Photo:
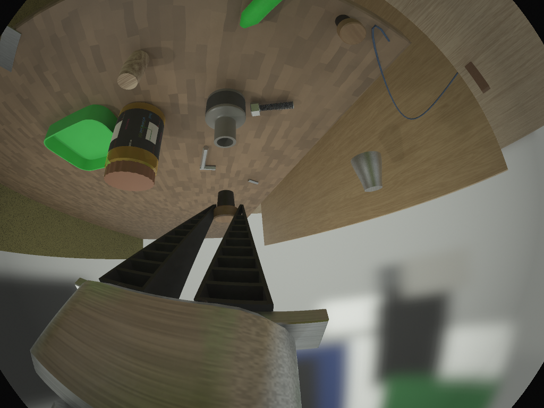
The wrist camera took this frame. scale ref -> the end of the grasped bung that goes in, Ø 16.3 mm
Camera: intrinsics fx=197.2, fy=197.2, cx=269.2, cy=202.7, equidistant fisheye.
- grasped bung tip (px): x=225, y=193
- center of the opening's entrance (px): x=225, y=142
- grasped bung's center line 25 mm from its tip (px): x=226, y=218
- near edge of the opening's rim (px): x=225, y=137
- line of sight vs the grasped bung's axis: 65 degrees
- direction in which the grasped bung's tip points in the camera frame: [-0.09, -0.93, 0.36]
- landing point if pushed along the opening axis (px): x=225, y=142
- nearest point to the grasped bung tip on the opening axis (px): x=225, y=192

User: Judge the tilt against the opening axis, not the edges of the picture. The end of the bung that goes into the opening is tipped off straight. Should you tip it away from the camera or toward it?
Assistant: toward

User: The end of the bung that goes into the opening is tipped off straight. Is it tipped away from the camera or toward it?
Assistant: away
